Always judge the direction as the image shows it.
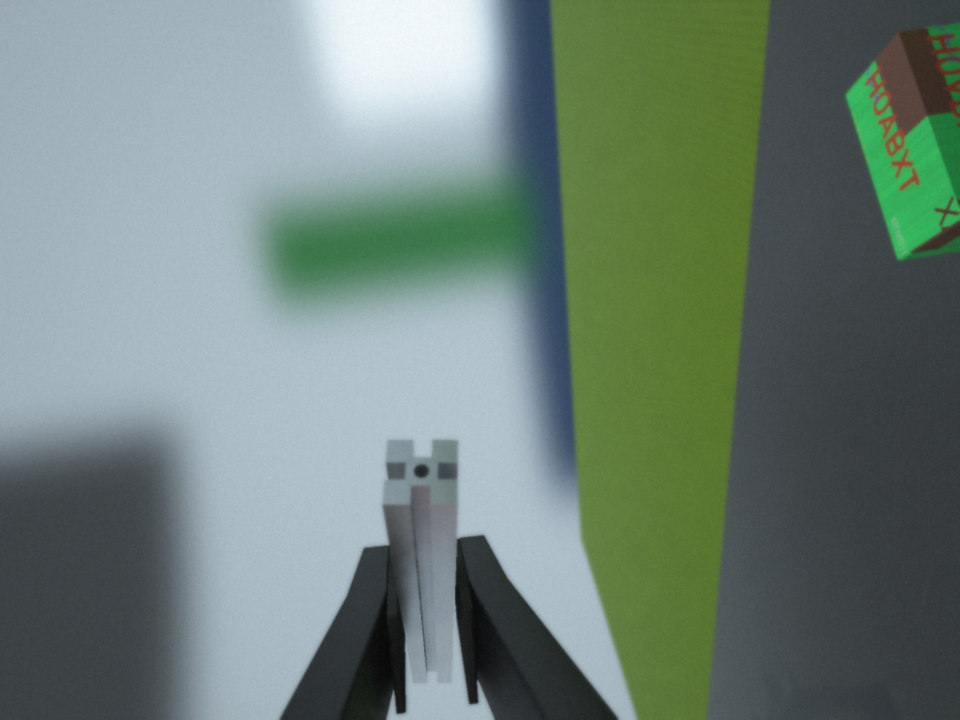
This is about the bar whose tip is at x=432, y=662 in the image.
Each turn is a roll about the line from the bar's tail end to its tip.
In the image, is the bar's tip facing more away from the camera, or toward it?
away
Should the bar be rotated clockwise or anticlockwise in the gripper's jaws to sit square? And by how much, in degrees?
6.3° anticlockwise
